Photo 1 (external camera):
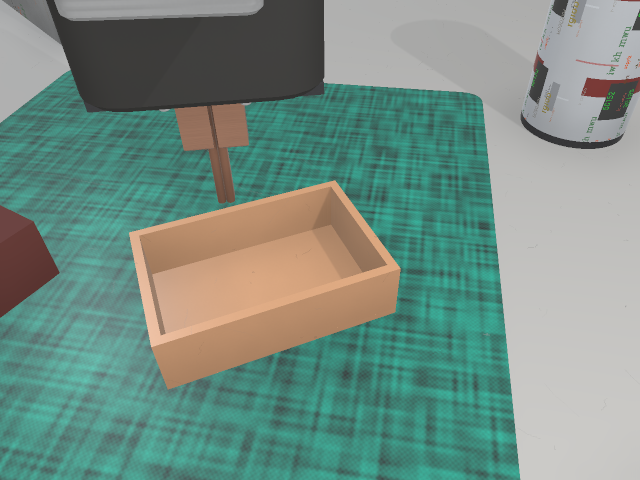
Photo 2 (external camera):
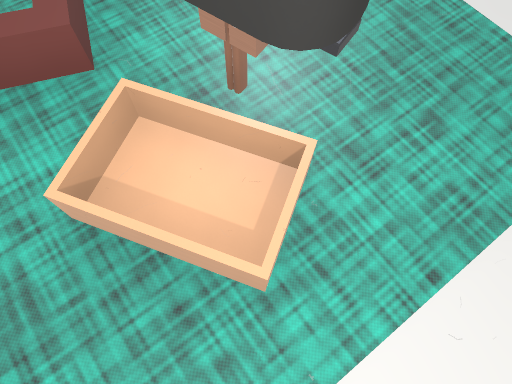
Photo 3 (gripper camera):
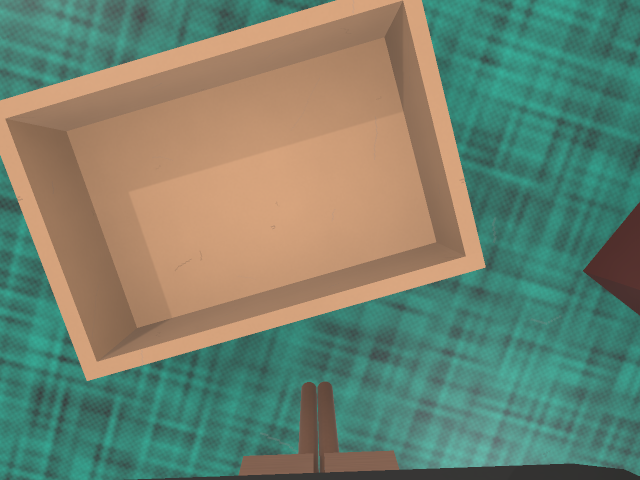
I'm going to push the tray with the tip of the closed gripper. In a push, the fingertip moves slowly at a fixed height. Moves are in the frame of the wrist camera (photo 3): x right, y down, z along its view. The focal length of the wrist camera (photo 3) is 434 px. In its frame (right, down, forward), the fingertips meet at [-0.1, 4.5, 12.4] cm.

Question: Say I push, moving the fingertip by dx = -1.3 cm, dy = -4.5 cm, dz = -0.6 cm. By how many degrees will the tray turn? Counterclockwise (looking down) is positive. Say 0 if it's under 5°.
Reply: 0

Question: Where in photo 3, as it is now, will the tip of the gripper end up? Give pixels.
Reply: [267, 239]

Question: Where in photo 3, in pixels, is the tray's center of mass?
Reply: [252, 188]

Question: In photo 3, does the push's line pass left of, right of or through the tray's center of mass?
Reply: Through it
